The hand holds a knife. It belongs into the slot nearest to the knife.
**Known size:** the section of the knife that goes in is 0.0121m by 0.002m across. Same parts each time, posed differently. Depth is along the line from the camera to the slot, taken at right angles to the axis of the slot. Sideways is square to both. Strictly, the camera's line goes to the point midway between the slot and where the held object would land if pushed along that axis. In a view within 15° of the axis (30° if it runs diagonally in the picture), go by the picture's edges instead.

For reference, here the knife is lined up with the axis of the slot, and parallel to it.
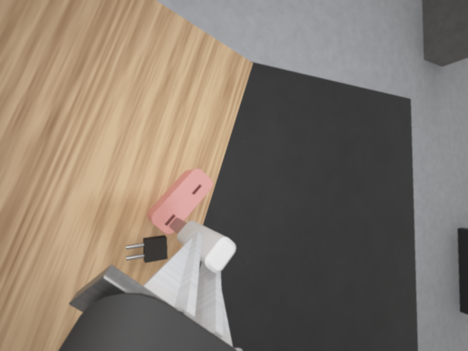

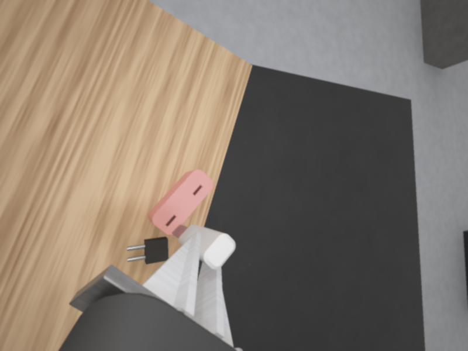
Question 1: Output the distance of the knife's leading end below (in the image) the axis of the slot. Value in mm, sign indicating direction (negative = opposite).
7.0

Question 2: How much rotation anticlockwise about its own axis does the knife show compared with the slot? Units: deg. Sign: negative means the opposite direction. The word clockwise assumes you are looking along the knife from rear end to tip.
-4.3

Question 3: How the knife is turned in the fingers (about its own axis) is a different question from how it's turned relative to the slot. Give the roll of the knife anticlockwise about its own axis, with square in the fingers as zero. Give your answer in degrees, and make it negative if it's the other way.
-4.4

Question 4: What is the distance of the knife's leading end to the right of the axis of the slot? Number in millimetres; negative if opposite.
2.5
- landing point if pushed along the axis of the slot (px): (173, 227)
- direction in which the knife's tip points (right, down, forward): [-0.43, 0.09, 0.90]

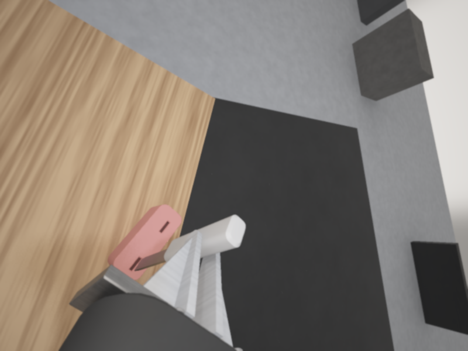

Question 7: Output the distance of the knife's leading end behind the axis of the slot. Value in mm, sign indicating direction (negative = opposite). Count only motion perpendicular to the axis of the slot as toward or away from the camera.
-2.2

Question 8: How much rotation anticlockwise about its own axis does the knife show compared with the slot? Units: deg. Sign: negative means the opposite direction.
0.0

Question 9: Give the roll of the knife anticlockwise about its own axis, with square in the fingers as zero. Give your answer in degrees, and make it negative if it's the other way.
0.3

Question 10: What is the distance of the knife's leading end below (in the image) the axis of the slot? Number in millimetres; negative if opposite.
-0.1
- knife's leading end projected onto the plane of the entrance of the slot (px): (133, 262)
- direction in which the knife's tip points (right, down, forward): [-0.72, 0.38, 0.58]

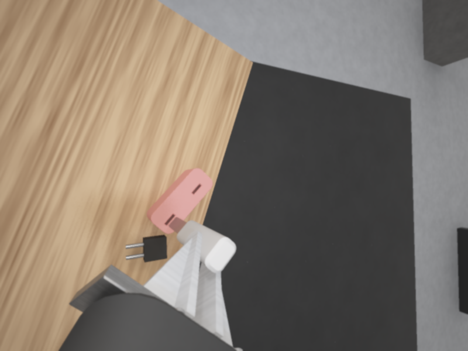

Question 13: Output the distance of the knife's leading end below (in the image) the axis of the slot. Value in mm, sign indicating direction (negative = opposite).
0.0

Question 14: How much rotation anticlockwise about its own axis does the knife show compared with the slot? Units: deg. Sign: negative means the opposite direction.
0.0

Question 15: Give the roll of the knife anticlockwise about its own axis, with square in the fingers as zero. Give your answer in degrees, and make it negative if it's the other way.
0.0

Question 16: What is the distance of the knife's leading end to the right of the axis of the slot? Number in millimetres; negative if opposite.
0.0
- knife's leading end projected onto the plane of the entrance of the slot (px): (170, 219)
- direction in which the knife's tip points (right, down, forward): [-0.46, 0.01, 0.89]

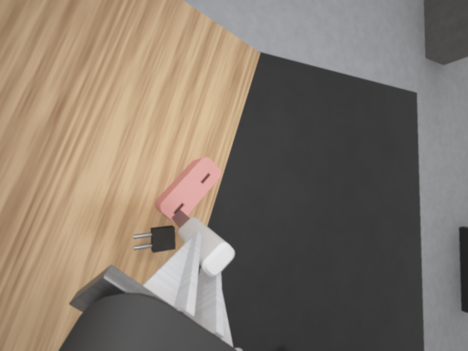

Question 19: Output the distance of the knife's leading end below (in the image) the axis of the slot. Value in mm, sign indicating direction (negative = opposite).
4.4

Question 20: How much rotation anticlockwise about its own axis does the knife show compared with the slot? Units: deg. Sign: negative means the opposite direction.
-5.0

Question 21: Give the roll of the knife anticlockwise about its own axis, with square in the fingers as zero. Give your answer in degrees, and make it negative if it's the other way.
-5.1

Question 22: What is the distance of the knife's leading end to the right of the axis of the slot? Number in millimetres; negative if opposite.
-3.9
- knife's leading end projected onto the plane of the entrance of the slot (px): (175, 213)
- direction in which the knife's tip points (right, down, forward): [-0.43, -0.07, 0.90]

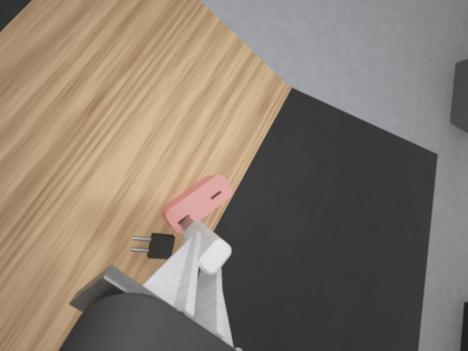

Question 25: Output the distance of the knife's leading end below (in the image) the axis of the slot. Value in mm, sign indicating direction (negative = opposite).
0.0

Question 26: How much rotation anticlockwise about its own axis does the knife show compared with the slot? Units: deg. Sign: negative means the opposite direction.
12.9

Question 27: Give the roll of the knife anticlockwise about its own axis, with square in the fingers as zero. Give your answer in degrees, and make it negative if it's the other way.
0.2

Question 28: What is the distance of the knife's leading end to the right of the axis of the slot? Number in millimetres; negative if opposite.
-0.3
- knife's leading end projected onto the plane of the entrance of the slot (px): (183, 219)
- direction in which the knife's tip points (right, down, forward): [-0.35, 0.00, 0.94]

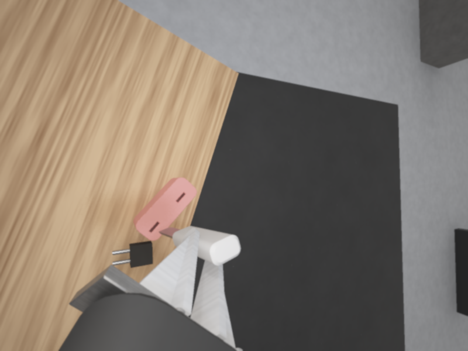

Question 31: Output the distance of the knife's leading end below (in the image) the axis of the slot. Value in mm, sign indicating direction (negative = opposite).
-2.7

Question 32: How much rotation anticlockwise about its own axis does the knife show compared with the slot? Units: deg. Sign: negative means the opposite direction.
-31.6

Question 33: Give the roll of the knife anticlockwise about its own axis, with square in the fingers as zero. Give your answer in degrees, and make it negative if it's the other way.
-31.6

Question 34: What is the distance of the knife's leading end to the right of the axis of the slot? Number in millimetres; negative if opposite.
4.3
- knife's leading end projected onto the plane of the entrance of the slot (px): (158, 224)
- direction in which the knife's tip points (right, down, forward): [-0.54, 0.09, 0.83]

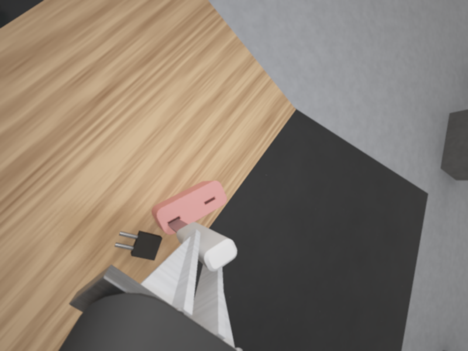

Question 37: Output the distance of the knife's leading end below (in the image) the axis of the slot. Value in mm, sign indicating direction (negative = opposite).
1.0

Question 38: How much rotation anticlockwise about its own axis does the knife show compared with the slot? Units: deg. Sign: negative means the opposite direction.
-0.6

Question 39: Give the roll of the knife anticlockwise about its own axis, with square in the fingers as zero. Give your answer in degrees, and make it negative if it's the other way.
-22.2

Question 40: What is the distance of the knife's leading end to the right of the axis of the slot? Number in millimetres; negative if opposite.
-1.8
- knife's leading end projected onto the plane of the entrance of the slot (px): (172, 221)
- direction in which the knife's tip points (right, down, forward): [-0.46, 0.01, 0.89]
